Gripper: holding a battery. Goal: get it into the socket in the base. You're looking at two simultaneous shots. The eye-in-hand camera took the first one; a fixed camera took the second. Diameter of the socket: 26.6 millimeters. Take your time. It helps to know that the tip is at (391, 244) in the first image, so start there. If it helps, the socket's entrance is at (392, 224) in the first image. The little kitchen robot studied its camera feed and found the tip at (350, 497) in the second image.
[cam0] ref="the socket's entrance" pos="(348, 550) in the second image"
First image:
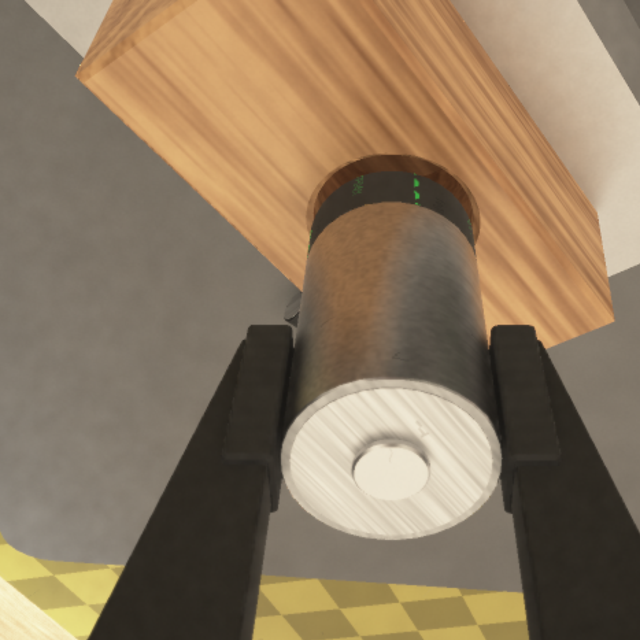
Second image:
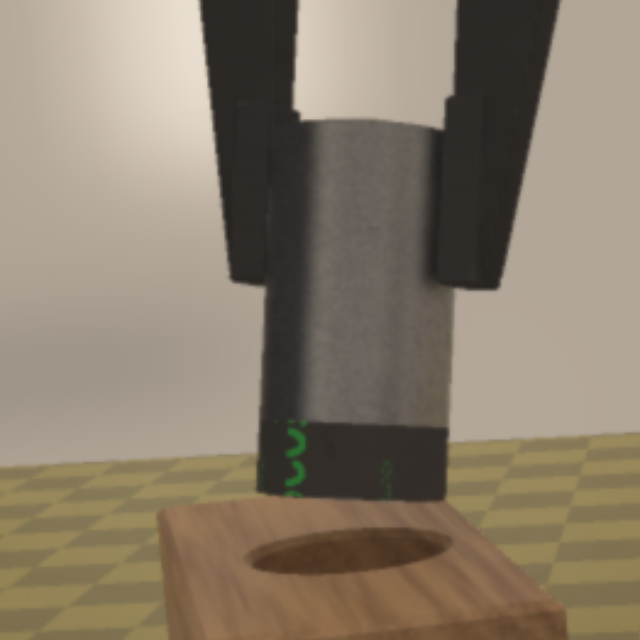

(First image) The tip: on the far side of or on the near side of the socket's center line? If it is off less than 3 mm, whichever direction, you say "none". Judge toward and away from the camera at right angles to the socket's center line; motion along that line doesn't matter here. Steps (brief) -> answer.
The first image: tip at (391, 244), socket at (392, 224)
The second image: tip at (350, 497), socket at (348, 550)
Let g be the gap along the axis, d the offset away from the first image's camera, and s the offset to the right in the first image
s ≈ 0.0 mm
In the first image it looks 3.1 mm out along the axis: 0.65 g + 0.76 d = 3.1
In the second image it looks 7.0 mm out along the axis: 0.98 g - 0.18 d - 0.11 s = 7.0
Solving: g = 6.8 mm, d = -1.8 mm
Answer: none

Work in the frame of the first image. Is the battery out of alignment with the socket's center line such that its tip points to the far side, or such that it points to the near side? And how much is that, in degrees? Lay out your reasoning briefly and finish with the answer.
If it were straight, the battery would be seen about 42° from end-on
It's seen about 31° from end-on
Its rear end leans 42 - 31 = 11° to the near side, so its tip points to the far side
Answer: 11° to the far side

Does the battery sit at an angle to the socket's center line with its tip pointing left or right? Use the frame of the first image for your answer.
Left
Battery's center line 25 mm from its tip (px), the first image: (391, 337)
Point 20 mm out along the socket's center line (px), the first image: (387, 311)
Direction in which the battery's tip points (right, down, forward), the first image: [0.01, -0.59, 0.81]
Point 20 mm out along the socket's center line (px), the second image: (336, 405)
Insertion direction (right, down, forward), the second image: [0.07, 0.99, 0.15]
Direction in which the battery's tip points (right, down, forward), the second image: [-0.04, 1.00, -0.01]
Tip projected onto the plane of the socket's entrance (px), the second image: (354, 547)
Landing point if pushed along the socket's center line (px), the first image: (393, 215)
